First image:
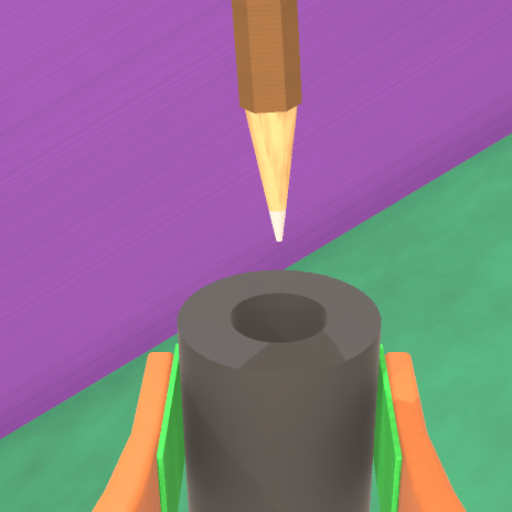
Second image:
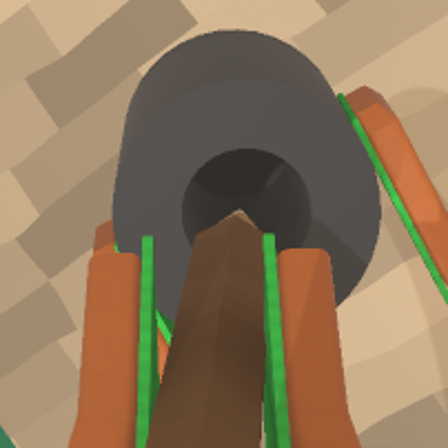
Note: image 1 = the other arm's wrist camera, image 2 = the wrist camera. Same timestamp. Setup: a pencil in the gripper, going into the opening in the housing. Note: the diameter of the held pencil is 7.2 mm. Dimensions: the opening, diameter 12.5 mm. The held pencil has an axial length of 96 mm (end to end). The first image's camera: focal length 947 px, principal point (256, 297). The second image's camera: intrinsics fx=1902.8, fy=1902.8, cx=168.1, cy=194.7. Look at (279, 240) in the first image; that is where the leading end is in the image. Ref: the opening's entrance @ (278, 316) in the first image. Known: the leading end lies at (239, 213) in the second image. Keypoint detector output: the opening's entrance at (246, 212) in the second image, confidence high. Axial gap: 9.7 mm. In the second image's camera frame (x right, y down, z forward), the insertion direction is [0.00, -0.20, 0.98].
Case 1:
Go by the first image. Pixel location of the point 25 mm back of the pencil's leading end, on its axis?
(266, 36)
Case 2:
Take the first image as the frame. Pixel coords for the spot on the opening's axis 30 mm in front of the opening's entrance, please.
(279, 84)
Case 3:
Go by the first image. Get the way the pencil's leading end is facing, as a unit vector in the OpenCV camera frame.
[0.07, 0.88, 0.46]
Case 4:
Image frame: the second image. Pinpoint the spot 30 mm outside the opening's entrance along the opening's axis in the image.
(260, 289)
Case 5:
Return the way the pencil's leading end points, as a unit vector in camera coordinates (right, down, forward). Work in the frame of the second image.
[0.07, -0.20, 0.98]
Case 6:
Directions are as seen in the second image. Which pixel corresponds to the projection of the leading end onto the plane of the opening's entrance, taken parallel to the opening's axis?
(236, 192)
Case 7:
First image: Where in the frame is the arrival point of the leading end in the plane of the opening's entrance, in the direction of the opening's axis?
(279, 308)
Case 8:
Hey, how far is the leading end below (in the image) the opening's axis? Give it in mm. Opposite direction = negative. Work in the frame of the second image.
-1.9
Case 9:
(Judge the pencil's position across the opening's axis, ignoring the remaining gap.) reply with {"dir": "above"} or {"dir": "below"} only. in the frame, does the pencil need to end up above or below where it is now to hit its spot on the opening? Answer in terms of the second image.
{"dir": "below"}
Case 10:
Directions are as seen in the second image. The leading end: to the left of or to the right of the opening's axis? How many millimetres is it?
left, 1.0 mm
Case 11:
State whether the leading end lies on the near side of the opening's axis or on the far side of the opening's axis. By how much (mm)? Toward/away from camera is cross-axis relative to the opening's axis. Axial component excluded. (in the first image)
far side, 2.2 mm
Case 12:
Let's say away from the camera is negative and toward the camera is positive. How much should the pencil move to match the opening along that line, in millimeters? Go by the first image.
+2.2 mm
